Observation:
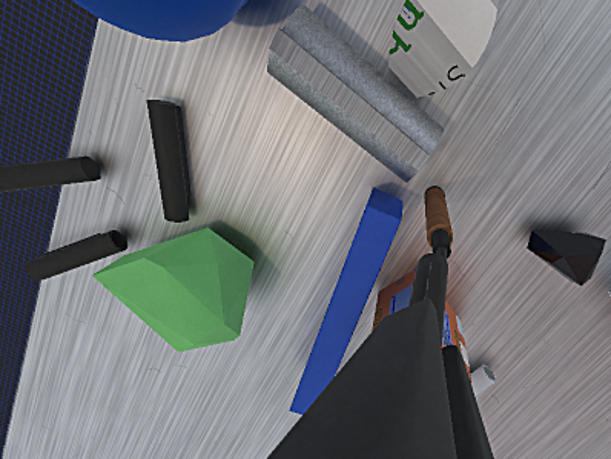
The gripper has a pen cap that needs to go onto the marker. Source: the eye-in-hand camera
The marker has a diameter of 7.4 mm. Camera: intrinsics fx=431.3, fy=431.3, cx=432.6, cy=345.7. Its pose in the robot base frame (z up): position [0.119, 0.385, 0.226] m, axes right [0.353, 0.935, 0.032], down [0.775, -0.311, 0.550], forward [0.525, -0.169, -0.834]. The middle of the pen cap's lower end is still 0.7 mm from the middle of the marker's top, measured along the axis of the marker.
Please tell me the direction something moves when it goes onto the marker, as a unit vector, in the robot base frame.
[0.00, 0.00, -1.00]
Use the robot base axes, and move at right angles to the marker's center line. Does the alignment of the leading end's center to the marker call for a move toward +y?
yes
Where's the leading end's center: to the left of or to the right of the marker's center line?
left
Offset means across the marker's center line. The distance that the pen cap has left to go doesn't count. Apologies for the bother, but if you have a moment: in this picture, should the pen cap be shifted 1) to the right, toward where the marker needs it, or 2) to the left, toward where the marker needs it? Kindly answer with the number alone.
1
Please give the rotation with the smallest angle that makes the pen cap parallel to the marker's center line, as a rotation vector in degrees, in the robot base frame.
[-6, -1, 0]
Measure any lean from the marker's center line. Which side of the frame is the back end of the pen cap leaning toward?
Left
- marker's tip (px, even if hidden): (443, 262)
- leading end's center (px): (432, 267)
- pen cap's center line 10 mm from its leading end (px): (430, 281)
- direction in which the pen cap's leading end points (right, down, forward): [0.07, -0.60, 0.80]
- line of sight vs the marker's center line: 23 deg
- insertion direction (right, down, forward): [-0.03, -0.55, 0.83]
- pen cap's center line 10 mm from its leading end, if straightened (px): (433, 279)
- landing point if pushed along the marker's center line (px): (432, 266)
